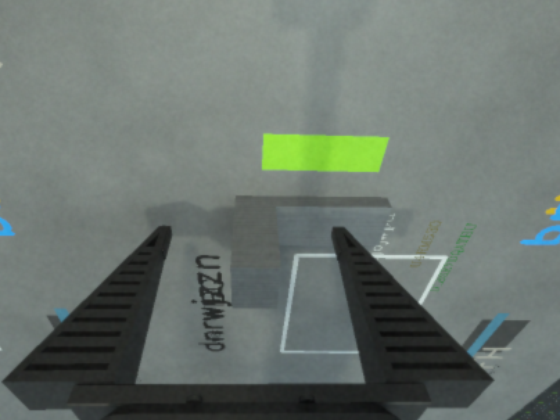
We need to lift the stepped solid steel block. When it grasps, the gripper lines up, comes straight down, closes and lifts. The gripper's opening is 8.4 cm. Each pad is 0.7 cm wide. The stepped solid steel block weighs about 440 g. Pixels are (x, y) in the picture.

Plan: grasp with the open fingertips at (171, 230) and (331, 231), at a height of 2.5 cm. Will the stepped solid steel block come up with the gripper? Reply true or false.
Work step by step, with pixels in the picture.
Way in: clear.
The fingers overlap it by 2.7 cm from their tips.
Width at the pads: 2.2 cm
Once gripped, the pads press on it head-on.
Weight: about 440 g
Center of mass: (281, 238), 2.1 cm horizontally from the middle of where it's gripped
The pads can hold that.
Answer: true
